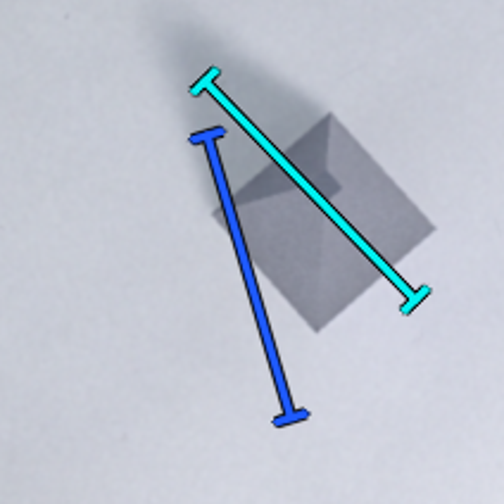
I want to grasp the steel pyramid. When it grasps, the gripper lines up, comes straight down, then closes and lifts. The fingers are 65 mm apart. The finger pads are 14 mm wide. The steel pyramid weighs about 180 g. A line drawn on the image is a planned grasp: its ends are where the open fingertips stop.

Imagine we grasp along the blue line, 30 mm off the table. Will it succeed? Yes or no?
No
